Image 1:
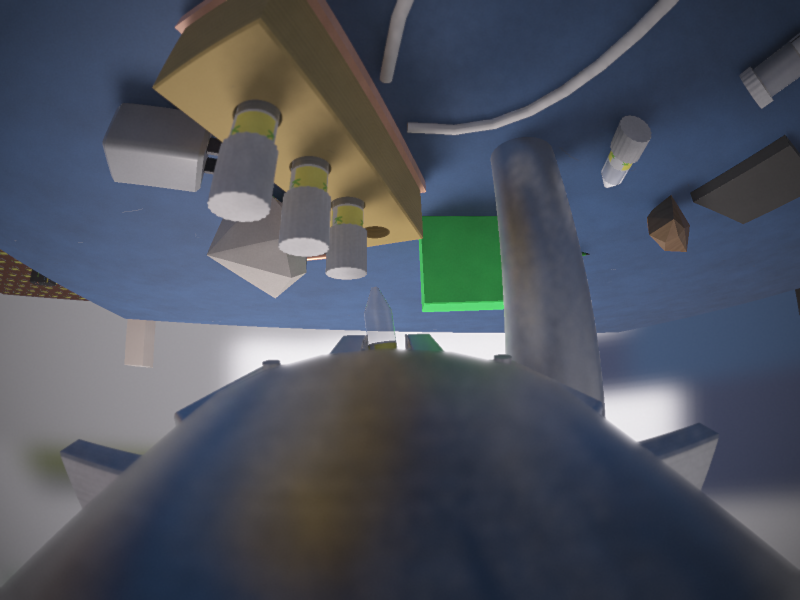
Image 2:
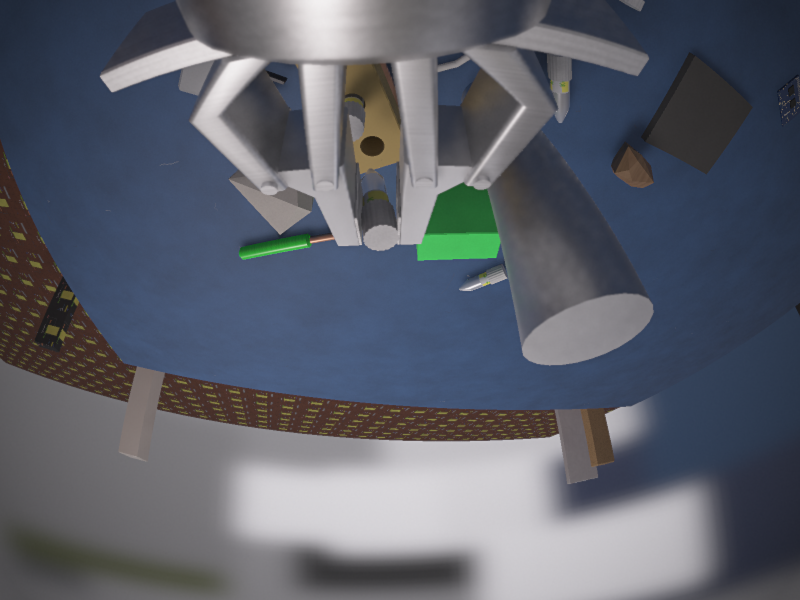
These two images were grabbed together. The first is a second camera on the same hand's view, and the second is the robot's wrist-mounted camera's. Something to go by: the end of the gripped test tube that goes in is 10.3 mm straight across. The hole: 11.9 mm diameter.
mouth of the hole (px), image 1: x=374, y=232
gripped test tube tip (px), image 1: x=374, y=287
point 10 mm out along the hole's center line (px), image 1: x=375, y=256
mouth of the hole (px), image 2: x=372, y=146
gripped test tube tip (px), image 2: x=370, y=170
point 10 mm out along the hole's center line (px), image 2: x=371, y=157
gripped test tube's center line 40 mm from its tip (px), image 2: x=380, y=233
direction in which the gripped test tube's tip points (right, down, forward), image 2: [-0.15, -0.81, 0.56]
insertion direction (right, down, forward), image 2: [-0.04, -0.83, 0.56]
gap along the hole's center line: 22.7 mm
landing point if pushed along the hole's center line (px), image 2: x=371, y=144
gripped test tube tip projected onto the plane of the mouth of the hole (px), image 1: x=374, y=231
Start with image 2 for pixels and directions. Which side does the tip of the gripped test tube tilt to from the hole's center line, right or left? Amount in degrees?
left, 7°
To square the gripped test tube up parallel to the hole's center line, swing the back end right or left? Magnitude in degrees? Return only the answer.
left, 7°
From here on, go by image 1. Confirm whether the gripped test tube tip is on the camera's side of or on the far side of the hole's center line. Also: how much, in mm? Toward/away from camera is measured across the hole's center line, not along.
camera's side, 0.8 mm
